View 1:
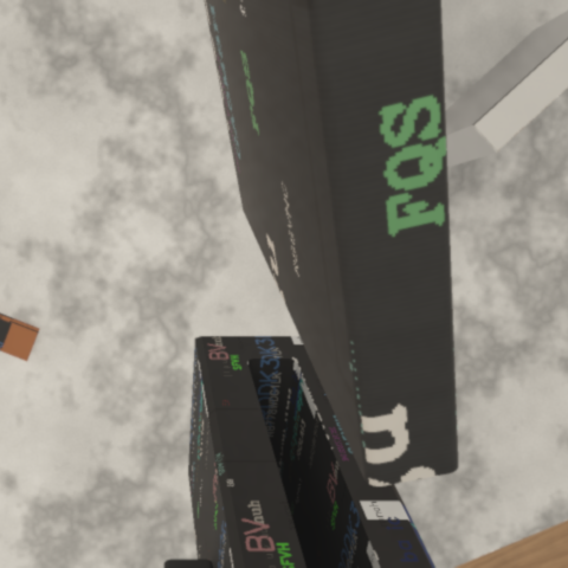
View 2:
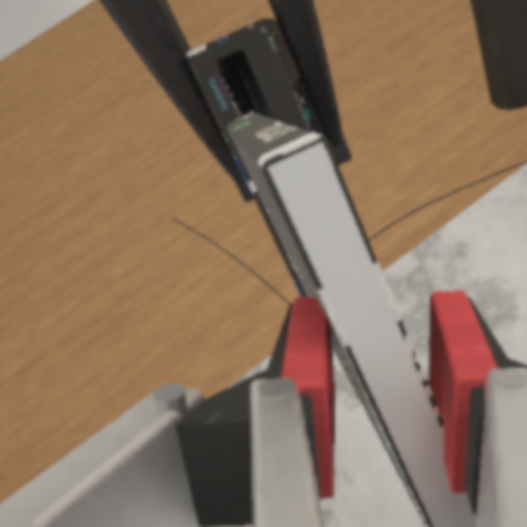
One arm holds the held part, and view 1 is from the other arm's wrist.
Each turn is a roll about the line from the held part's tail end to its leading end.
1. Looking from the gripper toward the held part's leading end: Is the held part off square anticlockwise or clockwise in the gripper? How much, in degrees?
Anticlockwise, 20°
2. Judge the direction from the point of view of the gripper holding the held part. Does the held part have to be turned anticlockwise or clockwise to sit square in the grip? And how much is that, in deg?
Clockwise, 20°
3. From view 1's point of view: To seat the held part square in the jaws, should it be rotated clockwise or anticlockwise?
Clockwise
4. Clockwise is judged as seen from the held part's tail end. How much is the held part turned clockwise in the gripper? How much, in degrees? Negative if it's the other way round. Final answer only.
-20
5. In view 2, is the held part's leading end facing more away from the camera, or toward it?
Away
